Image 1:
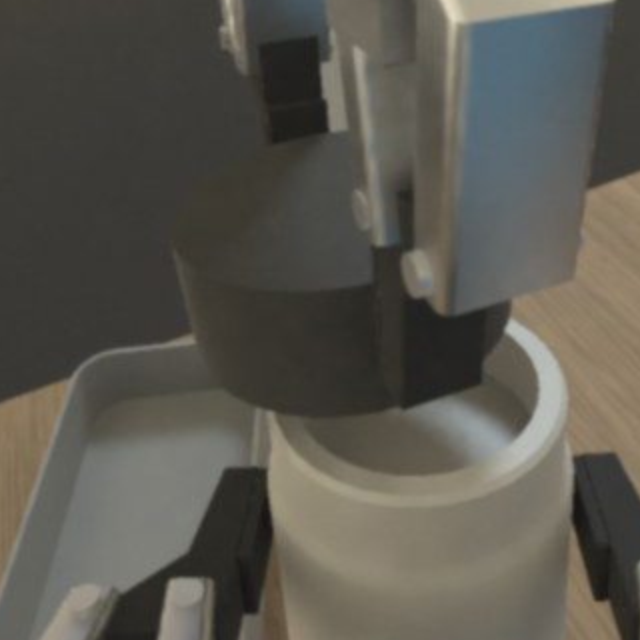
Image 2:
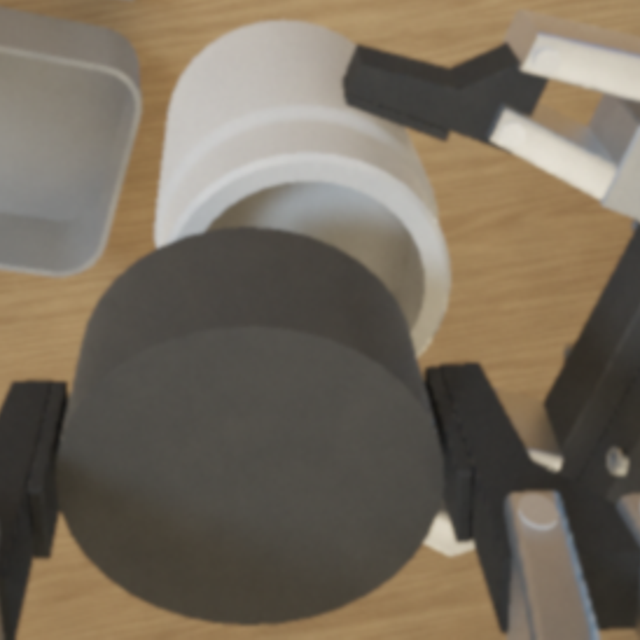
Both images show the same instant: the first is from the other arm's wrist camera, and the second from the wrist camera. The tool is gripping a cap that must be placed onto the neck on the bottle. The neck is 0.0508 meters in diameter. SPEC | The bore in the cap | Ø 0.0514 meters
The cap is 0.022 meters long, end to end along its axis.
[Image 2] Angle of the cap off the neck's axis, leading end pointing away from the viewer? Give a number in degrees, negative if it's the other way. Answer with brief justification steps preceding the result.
Leading end at [247, 368]
20 mm back along its center line: [249, 474]
If it were straight, that would be at [251, 468]
The difference has a component of 6.4 px away from the viewer
At about 5.78 px/mm, that's 6.4 / 5.78 = 1.1 mm
Its tail end leans asin(1.1 / 20) = 3° that way, so its leading end points toward the viewer
Final answer: -3
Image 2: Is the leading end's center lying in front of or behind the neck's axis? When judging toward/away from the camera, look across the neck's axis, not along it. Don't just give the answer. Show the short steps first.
Image 2: leading end at [247, 368], neck at [305, 289]
Image 1: leading end at [354, 304], neck at [416, 379]
Let g be the gap along the axis, d the offset away from image 2's camera, and s the offset to the right in image 2
s ≈ -10.9 mm
In image 2 it looks 10.7 mm out along the axis: 0.59 g + 0.81 d + 0.04 s = 10.7
In image 1 it looks 12.8 mm out along the axis: 0.76 g - 0.28 d - 0.58 s = 12.8
Solving: g = 10.7 mm, d = 5.9 mm
Final answer: behind
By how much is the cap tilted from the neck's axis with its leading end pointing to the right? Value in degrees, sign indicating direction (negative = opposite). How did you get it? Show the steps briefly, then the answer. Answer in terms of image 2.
Leading end at [247, 368]
20 mm back along its center line: [249, 474]
If it were straight, that would be at [251, 468]
The difference has a component of 2.7 px to the left
At about 7.04 px/mm, that's 2.7 / 7.04 = 0.4 mm
Its tail end leans asin(0.4 / 20) = 1° that way, so its leading end points to the right
Final answer: +1
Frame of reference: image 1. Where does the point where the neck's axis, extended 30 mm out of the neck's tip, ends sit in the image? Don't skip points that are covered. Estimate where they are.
[409, 225]
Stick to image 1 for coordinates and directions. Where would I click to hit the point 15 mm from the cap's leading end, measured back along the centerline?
[343, 230]
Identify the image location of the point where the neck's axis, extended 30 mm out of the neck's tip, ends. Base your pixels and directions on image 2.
[324, 422]
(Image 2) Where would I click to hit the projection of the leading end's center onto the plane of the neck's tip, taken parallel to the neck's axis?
[245, 325]
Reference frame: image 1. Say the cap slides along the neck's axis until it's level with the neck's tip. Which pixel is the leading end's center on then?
[358, 354]
